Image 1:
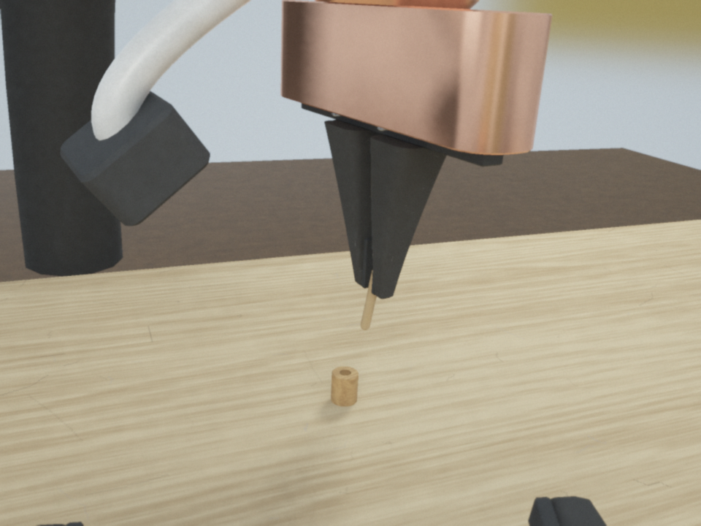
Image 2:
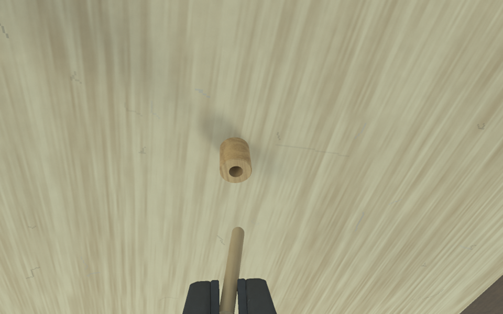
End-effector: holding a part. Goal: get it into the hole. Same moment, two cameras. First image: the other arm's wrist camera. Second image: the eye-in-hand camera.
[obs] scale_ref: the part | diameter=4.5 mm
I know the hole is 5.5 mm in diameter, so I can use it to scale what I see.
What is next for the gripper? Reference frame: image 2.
Tilt the part's rear end 9.8° to the right, pivoting on its tip. Shift the part 9.2 mm toward the viewer. Then slide it straight in.
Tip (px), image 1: (364, 329)
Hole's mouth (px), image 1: (345, 372)
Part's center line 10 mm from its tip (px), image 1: (368, 311)
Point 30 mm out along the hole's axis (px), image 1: (348, 314)
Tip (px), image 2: (238, 228)
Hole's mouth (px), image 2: (235, 171)
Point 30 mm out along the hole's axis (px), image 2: (240, 232)
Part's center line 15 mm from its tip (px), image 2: (233, 265)
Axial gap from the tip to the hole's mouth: 20.3 mm
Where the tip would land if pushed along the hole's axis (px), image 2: (236, 189)
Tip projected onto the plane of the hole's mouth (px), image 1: (361, 368)
